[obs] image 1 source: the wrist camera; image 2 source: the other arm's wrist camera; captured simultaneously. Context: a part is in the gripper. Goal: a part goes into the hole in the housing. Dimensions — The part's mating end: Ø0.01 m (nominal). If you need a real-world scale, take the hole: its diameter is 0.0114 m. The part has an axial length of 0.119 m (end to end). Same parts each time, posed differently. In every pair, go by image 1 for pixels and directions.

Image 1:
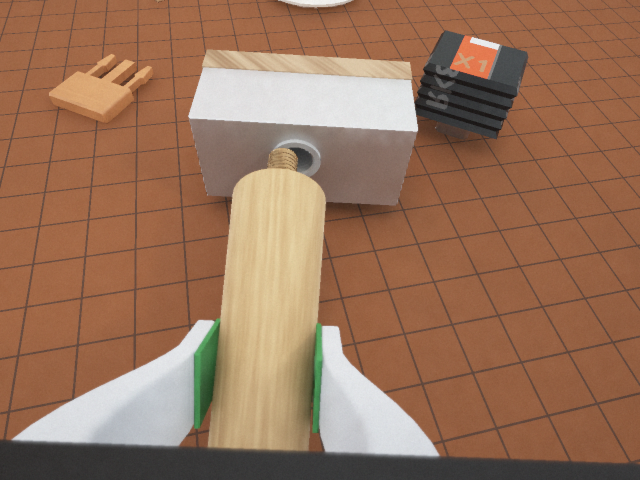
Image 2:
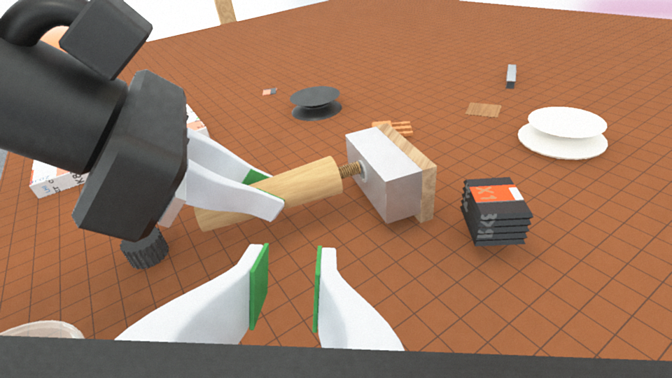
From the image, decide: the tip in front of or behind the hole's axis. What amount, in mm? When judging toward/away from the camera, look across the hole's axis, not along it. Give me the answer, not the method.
In front, 1.3 mm
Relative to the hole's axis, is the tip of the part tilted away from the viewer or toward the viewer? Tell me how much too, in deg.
Toward, 2°
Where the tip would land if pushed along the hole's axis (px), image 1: (283, 157)

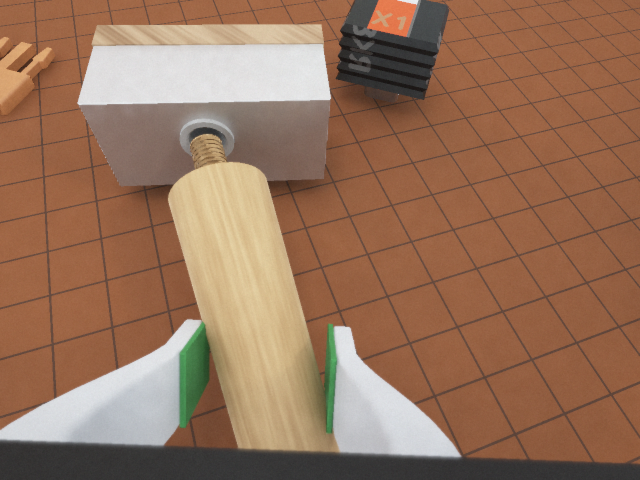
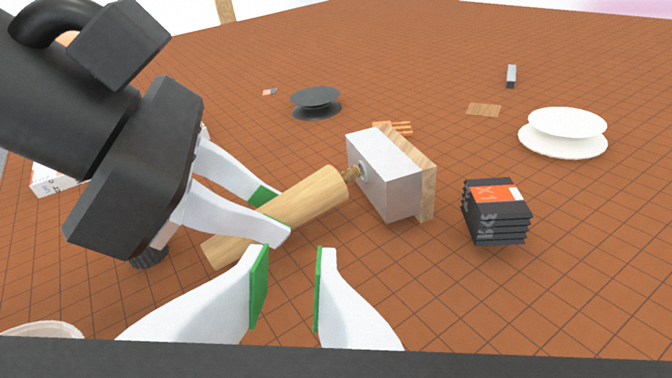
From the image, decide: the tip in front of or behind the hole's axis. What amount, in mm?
In front, 2.0 mm
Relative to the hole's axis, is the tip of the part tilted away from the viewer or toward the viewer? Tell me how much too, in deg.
Toward, 4°
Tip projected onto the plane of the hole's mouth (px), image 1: (205, 137)

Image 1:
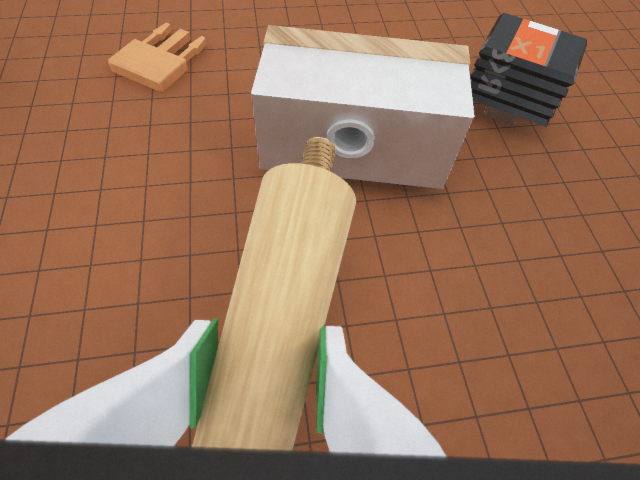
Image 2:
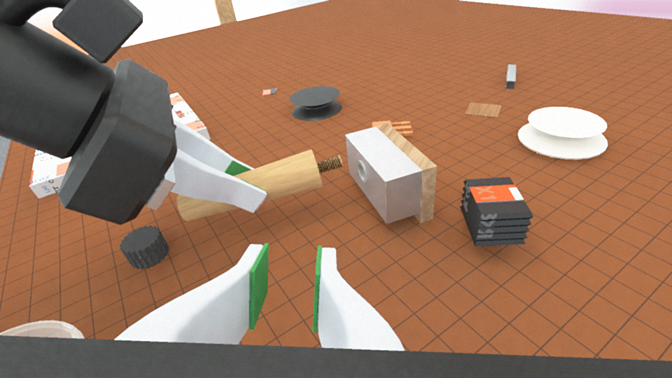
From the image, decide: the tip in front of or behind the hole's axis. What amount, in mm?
In front, 7.7 mm
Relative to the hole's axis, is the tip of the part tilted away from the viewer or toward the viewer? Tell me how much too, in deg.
Toward, 5°
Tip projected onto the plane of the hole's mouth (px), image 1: (324, 121)

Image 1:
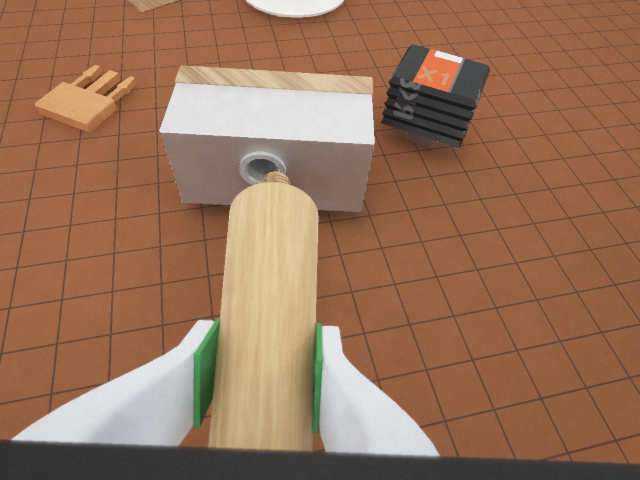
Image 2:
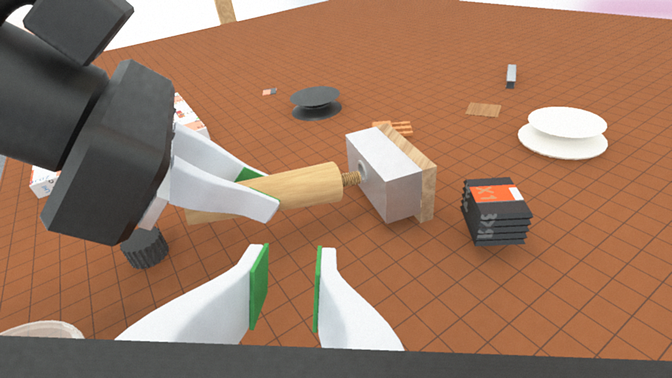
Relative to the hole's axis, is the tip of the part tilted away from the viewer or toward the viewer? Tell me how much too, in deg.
Away, 9°
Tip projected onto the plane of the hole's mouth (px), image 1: (277, 173)
